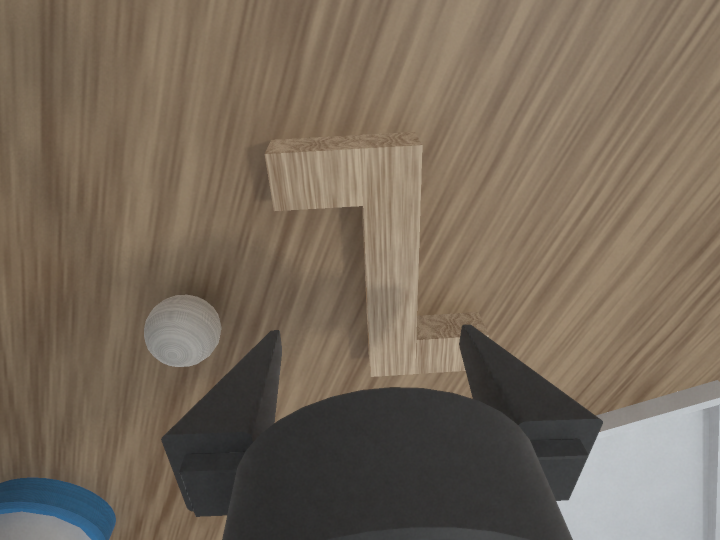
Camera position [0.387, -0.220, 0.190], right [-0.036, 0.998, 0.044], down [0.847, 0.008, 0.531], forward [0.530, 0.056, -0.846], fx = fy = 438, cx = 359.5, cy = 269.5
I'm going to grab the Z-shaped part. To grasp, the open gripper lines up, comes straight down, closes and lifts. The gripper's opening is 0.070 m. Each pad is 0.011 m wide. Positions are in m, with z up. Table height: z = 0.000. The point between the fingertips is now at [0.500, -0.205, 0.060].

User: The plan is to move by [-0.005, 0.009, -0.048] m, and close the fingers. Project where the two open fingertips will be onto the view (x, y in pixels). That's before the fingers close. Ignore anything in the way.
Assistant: [311, 264] and [457, 261]

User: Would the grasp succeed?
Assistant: Yes
